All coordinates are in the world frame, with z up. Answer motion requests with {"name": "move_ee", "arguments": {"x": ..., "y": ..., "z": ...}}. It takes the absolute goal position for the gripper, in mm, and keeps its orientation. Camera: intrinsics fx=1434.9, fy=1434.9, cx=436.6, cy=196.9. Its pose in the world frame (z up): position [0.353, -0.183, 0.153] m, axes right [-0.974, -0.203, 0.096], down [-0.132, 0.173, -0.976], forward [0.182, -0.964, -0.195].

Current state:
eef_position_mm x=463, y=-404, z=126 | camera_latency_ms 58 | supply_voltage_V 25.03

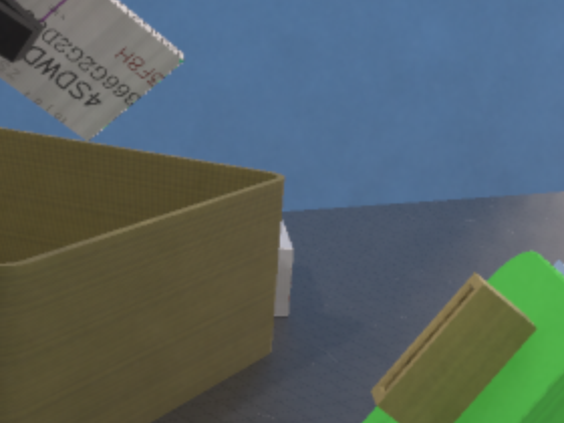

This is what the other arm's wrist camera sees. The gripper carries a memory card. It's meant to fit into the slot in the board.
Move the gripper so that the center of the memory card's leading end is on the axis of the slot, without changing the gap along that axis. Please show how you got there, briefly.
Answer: Now at x=463, y=-404, z=126
Move by x=0, y=1, z=0
x: 463 + 0 = 463
y: -404 + 1 = -403
z: 126 + 0 = 126
Final answer: {"name": "move_ee", "arguments": {"x": 463, "y": -403, "z": 126}}
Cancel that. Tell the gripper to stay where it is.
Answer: {"name": "move_ee", "arguments": {"x": 463, "y": -404, "z": 126}}
